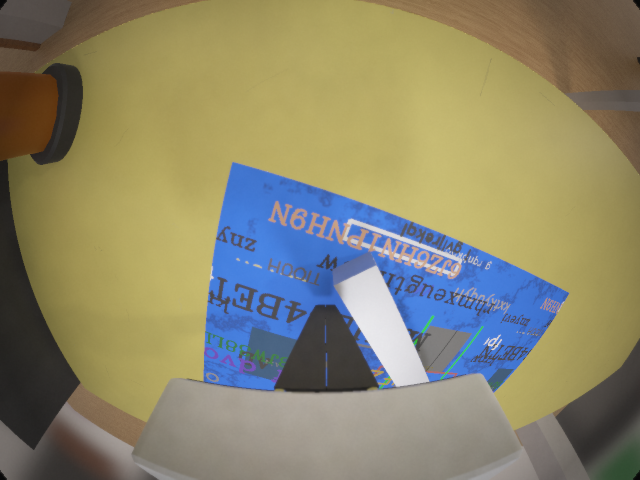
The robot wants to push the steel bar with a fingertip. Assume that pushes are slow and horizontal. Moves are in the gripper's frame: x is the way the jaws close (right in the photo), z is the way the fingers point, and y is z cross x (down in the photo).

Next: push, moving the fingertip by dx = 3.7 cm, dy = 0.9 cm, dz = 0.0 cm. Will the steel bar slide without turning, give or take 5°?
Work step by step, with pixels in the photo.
The push goes from (325, 307) to (381, 315).
In the photo, it goes mostly right.
The center of mass is at (393, 343). Projected to the push's height, it's at (392, 339).
The push's line passes above the center of mass.
Pushing right, above the center of mass, turns it clockwise.
Answer: No.
